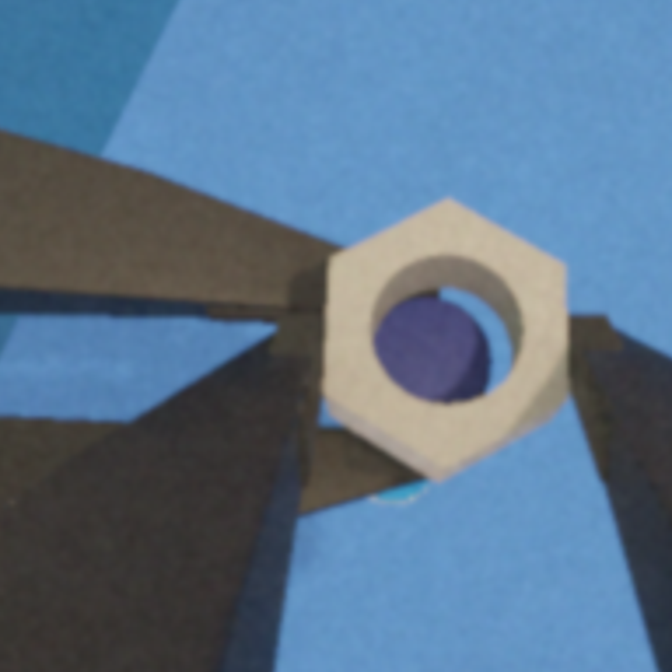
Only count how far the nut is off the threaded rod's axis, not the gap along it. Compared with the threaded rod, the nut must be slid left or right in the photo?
Left
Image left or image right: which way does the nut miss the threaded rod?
Image right
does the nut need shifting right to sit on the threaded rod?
no
